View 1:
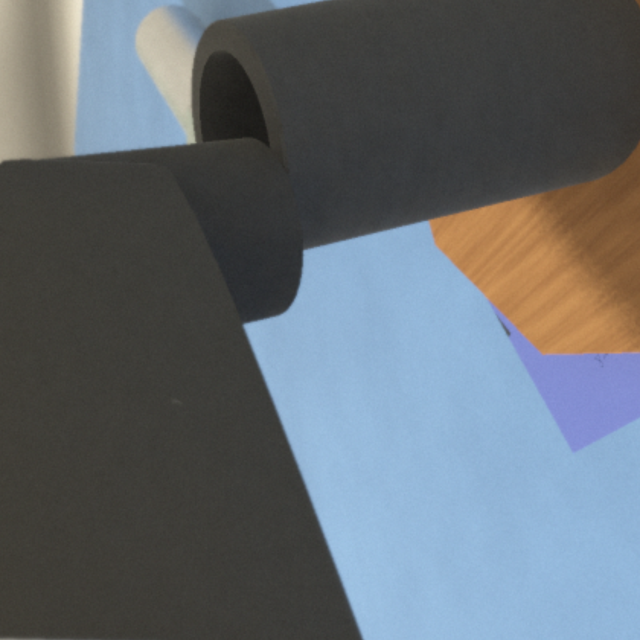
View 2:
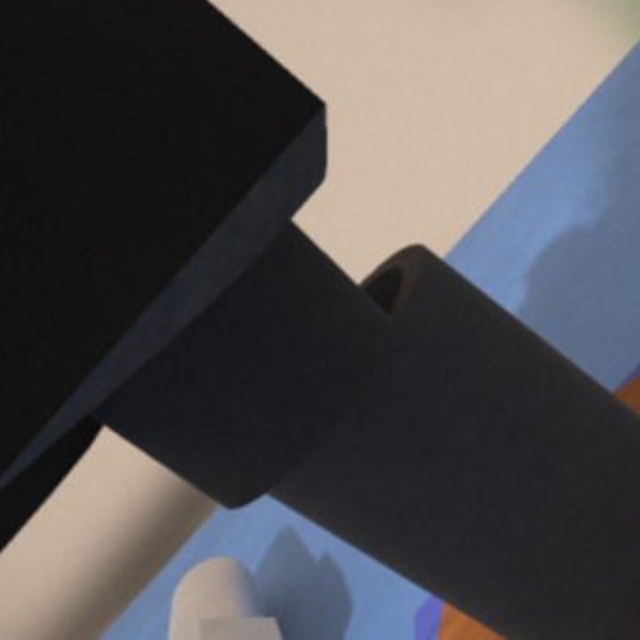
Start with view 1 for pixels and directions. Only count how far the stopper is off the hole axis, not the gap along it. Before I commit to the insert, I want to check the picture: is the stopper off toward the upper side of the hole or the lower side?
It's off toward the lower side in the picture.
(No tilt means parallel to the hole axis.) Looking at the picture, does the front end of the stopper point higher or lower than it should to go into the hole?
lower
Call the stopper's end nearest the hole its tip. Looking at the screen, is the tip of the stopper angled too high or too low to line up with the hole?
Too low
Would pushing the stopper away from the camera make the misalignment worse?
No
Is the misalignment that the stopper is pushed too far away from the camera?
No
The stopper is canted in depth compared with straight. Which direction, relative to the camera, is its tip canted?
Away from the camera
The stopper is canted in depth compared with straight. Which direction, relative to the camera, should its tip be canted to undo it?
Toward the camera
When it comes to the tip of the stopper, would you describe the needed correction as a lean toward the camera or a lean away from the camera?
Toward
